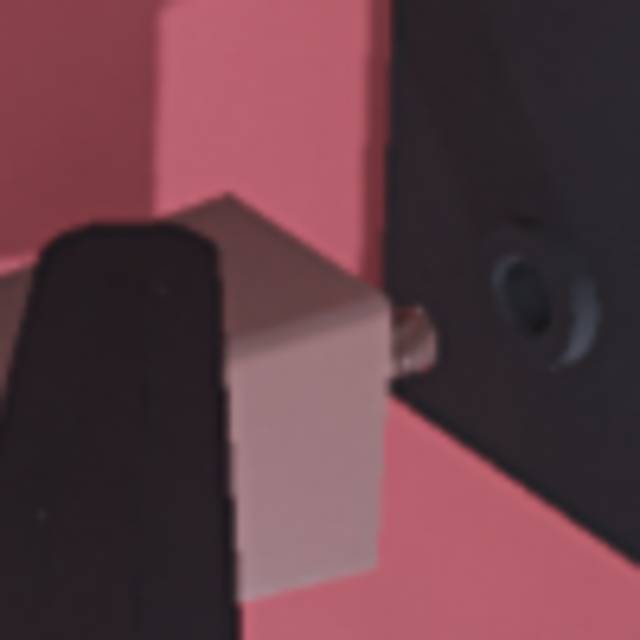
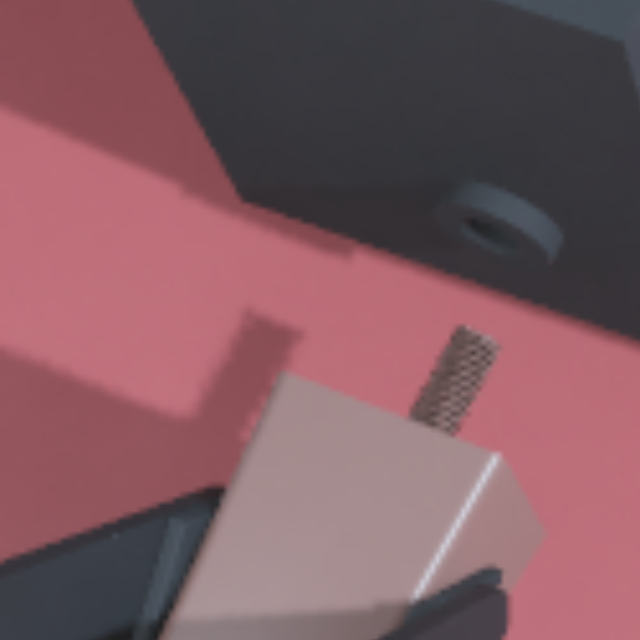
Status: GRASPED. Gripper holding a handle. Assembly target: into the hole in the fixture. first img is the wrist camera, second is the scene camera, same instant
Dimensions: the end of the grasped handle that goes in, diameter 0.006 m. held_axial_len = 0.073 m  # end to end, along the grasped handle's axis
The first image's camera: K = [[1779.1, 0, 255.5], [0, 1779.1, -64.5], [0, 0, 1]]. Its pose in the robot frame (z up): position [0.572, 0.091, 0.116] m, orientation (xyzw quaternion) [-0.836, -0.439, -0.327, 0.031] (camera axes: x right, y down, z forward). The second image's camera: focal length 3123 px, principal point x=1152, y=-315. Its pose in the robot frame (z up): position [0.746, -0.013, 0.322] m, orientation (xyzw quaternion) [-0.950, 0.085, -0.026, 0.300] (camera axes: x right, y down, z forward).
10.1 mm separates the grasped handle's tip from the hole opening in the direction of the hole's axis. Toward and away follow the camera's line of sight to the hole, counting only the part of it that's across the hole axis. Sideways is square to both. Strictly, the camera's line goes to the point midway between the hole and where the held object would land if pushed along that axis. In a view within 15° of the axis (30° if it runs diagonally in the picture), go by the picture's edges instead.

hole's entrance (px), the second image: x=492, y=238
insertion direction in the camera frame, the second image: [0.34, -0.77, 0.54]

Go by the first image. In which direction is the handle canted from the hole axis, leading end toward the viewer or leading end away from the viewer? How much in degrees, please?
toward, 1 degree
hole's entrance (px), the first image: x=521, y=297
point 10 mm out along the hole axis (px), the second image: x=450, y=316
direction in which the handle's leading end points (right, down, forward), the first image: [0.84, -0.12, 0.54]

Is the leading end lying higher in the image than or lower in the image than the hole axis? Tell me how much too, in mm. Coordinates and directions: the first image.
lower, 0.3 mm
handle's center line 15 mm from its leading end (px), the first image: x=289, y=375
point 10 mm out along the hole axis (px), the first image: x=443, y=324

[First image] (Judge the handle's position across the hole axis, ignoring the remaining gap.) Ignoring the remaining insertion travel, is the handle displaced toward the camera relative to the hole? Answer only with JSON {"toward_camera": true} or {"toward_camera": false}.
{"toward_camera": false}

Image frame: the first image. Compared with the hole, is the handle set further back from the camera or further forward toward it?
Further back
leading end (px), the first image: x=418, y=336
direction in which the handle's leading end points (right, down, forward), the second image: [0.36, -0.78, 0.51]

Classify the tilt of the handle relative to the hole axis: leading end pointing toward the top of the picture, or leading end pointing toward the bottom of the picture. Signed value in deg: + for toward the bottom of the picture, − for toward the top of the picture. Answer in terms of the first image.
2
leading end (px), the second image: x=478, y=338
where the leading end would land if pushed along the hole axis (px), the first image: x=495, y=309
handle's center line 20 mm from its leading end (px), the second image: x=390, y=502
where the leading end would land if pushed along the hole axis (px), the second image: x=520, y=259

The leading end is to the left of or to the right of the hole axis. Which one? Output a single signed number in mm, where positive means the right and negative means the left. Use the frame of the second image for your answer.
3.9
